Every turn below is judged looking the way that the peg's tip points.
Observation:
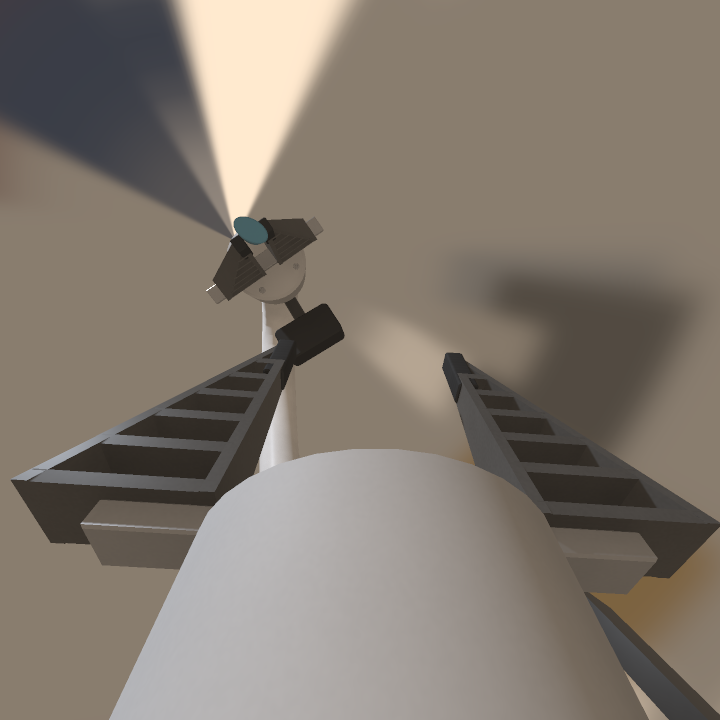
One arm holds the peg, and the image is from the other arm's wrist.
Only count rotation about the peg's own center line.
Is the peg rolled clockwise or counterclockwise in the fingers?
Clockwise
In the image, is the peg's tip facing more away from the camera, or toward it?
Toward
